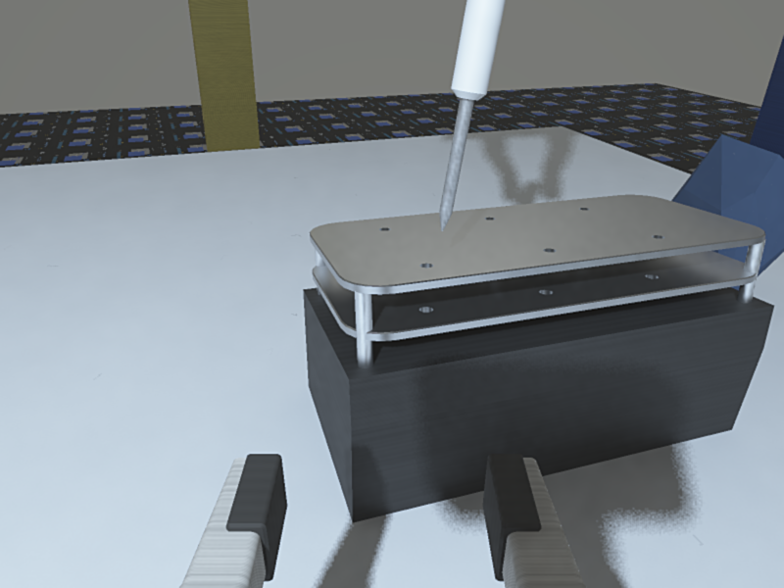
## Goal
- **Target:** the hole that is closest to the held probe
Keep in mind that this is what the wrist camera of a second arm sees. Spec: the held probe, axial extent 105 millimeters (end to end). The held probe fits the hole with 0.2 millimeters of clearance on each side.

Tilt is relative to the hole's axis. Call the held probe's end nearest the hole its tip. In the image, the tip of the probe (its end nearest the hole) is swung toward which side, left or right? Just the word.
left
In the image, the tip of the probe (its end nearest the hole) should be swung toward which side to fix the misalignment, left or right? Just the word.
right
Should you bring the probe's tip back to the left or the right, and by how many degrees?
The right, 9°
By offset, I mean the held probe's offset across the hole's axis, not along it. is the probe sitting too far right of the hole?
yes
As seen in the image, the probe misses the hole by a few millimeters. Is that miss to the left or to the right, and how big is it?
To the right, 4.7 mm
